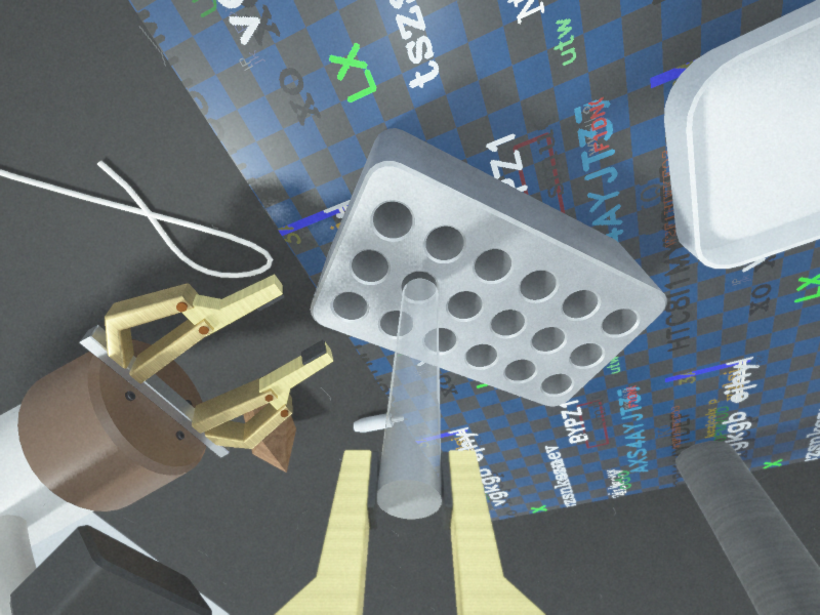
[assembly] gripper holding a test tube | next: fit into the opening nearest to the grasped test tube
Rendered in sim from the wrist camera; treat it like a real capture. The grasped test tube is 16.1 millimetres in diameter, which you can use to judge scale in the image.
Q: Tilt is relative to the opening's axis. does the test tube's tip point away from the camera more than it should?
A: yes

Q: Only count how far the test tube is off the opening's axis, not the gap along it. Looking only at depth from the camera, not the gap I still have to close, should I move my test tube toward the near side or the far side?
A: Toward the far side.

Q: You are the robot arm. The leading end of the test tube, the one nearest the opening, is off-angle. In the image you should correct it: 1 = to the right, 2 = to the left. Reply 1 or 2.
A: 2

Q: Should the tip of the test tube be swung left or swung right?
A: It should be swung left.
